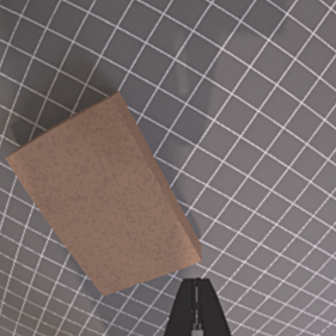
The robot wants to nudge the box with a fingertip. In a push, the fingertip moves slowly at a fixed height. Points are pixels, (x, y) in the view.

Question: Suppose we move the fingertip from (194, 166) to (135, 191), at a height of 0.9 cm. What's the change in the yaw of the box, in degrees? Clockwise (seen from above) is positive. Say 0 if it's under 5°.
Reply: 0
